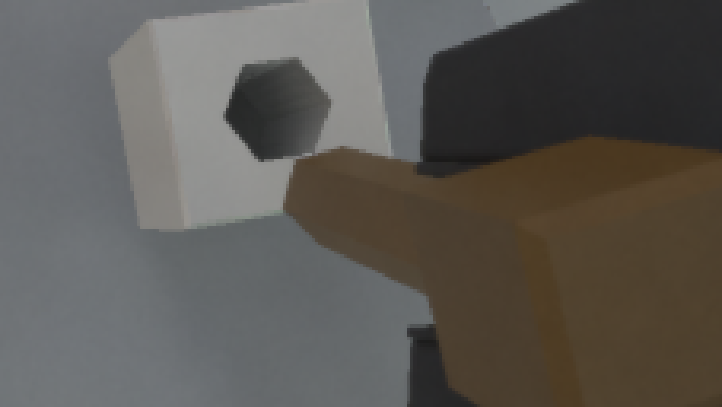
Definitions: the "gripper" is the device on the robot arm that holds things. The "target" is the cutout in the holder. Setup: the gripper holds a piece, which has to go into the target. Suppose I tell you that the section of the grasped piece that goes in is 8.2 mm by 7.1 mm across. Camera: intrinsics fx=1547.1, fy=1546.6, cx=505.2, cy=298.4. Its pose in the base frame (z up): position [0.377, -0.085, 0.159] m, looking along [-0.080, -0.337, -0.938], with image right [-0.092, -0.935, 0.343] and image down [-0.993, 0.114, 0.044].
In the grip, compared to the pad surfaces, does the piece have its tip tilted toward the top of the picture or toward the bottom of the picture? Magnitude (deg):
6 degrees up
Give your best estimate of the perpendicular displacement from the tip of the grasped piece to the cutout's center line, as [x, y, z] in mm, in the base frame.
[7.6, 2.2, 0.0]
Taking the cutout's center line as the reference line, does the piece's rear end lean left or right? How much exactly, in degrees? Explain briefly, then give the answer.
Tip at (329, 195)
50 mm back along its center line: (566, 277)
If it were straight, that would be at (556, 176)
The difference has a component of 12.0 px right
At about 17.73 px/mm, that's 12.0 / 17.73 = 0.7 mm
Its rear end leans asin(0.7 / 50) = 1° that way, so its tip points left
Answer: 1 degree right
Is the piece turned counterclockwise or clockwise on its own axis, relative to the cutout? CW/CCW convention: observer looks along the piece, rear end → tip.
Counterclockwise
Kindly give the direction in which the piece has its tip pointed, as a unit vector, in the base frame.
[0.11, 0.00, -0.99]
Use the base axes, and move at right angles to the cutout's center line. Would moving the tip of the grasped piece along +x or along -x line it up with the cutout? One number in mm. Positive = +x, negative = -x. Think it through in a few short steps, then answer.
Move right ≈ -2.9 mm, along [-0.10, -1.00, 0.00]
Move toward the bottom of the picture ≈ -7.4 mm, along [-1.00, 0.10, 0.00]
x: -2.9 × -0.1 + -7.4 × -1.0 = 7.7 mm
Answer: 7.7
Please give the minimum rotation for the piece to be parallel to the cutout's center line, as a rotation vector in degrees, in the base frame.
[0, 6, 0]
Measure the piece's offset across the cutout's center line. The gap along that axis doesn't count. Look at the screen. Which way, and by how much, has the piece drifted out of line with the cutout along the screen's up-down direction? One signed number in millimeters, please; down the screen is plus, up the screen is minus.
+7.4 mm
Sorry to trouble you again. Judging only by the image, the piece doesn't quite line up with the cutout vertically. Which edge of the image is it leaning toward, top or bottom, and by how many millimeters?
Bottom, 7.4 mm
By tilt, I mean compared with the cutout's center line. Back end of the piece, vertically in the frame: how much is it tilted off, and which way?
6°, down
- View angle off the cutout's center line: 12 degrees
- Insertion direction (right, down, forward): [-0.34, -0.04, 0.94]
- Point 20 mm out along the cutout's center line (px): (334, 90)
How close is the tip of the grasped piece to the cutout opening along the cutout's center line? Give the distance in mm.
Can't tell exactly from nearly end-on: about 0 to 14 mm. A side view would settle it.
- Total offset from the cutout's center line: 7.9 mm
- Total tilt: 6 degrees
